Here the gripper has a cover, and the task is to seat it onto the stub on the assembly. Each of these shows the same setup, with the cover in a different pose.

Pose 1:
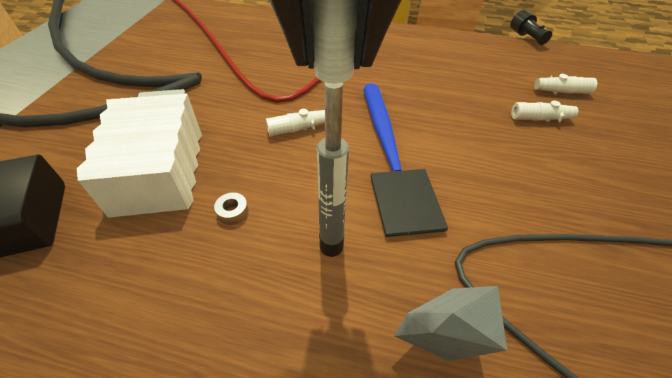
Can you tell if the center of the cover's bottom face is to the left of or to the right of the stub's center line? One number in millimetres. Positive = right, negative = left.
0.0
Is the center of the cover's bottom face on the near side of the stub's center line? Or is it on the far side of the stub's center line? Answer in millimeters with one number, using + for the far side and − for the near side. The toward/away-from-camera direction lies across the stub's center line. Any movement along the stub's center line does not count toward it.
0.0
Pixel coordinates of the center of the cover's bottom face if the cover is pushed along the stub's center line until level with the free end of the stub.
[333, 83]
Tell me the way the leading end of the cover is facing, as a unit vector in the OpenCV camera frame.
[-0.01, 0.64, 0.77]
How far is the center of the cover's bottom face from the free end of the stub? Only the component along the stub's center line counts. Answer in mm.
3.0 mm

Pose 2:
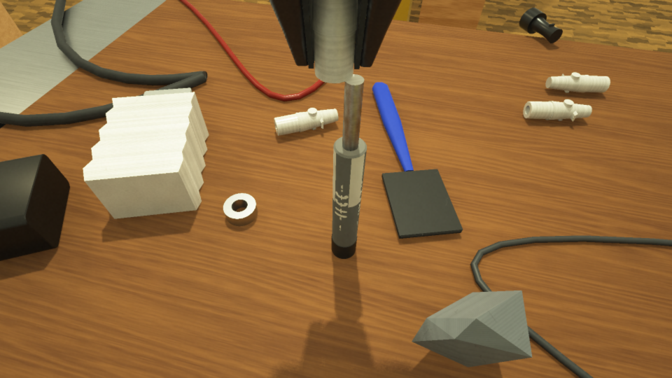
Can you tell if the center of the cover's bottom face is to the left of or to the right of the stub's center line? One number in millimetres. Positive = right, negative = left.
-5.6
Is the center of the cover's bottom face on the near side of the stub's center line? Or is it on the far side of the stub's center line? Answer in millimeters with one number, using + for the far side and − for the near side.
2.5
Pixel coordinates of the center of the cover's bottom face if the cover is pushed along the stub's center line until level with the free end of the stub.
[334, 73]
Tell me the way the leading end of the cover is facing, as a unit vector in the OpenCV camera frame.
[-0.01, 0.64, 0.77]
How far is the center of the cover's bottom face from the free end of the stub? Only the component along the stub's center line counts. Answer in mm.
0.1 mm

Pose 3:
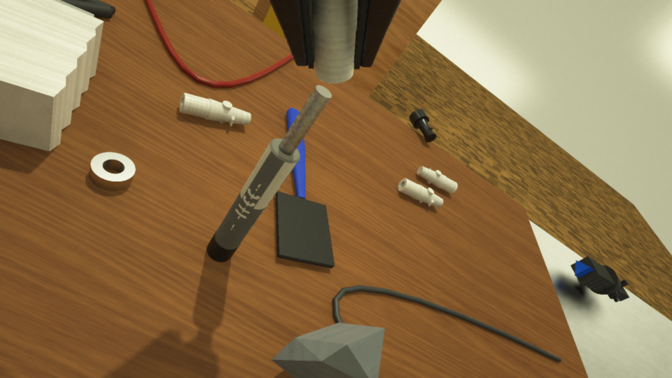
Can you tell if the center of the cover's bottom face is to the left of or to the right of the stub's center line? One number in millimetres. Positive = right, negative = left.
-0.4
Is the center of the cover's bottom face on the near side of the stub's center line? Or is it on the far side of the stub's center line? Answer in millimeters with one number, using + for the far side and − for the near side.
1.1
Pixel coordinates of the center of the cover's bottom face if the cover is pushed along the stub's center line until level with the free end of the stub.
[323, 89]
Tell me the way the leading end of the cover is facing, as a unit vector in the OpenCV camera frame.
[-0.01, 0.64, 0.77]
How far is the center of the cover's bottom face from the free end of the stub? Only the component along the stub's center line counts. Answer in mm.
5.5 mm

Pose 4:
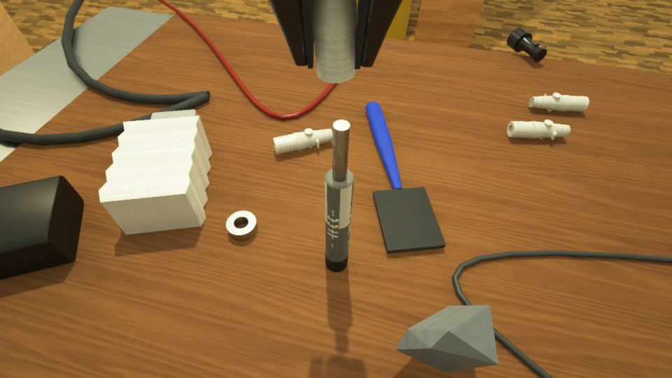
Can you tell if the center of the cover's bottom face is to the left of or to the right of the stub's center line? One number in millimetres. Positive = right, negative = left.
-2.0
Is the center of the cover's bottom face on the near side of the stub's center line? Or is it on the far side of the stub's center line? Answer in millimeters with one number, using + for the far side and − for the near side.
0.3
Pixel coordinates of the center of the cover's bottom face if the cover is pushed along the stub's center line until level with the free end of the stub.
[335, 124]
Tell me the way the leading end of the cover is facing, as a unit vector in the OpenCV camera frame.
[0.03, 0.64, 0.76]
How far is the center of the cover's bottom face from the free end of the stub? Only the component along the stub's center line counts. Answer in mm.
17.6 mm

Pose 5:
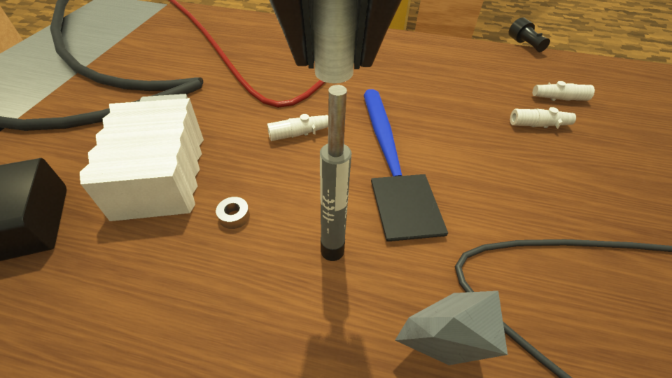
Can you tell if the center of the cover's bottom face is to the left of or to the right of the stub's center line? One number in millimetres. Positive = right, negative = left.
-1.1
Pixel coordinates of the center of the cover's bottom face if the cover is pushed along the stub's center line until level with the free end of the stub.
[333, 90]
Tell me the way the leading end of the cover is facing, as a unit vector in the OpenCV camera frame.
[-0.01, 0.64, 0.77]
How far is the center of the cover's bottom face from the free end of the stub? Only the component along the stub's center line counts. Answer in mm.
5.3 mm

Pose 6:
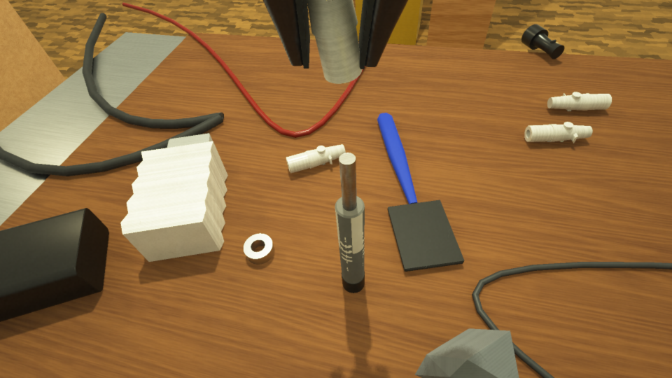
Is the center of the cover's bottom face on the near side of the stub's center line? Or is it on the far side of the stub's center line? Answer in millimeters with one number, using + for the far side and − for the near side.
8.5
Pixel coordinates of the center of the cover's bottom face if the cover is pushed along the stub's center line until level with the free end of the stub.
[346, 139]
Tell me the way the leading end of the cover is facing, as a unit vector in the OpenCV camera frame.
[0.18, 0.62, 0.76]
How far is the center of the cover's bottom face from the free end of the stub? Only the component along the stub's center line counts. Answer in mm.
24.1 mm

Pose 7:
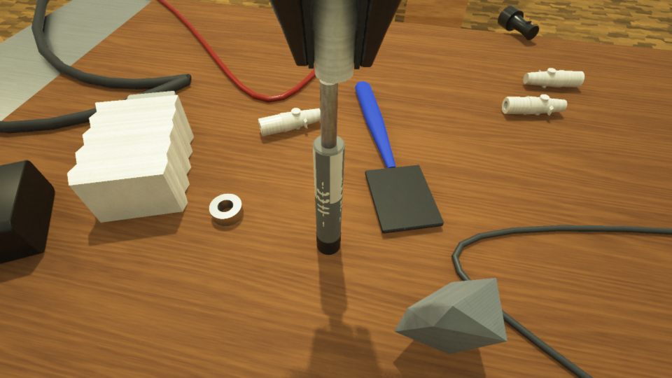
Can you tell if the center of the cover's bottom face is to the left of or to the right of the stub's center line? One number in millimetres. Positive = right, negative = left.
1.4
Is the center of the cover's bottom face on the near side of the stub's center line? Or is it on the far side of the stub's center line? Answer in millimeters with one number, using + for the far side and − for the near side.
-0.5
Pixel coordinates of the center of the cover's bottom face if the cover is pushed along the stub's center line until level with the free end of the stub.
[333, 80]
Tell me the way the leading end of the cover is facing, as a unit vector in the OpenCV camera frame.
[-0.01, 0.64, 0.77]
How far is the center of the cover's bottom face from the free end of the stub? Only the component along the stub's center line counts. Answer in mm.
2.4 mm

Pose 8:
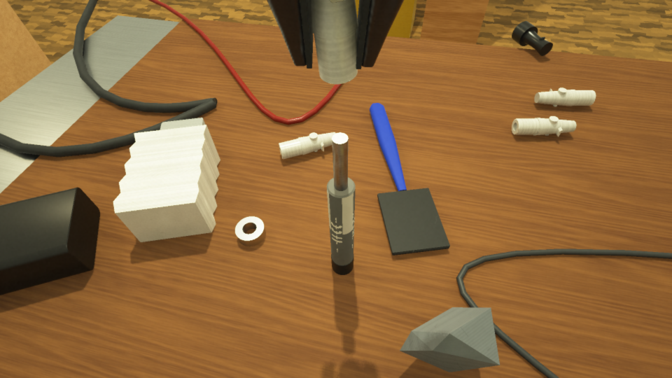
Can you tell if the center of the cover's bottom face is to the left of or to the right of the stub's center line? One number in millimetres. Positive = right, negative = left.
0.0
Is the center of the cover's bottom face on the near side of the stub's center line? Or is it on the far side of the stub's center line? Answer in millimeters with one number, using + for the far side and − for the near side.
1.2
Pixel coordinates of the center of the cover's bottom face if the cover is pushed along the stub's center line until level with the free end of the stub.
[339, 135]
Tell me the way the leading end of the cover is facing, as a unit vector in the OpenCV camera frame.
[0.09, 0.60, 0.79]
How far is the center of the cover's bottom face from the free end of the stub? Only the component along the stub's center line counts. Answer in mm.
22.5 mm
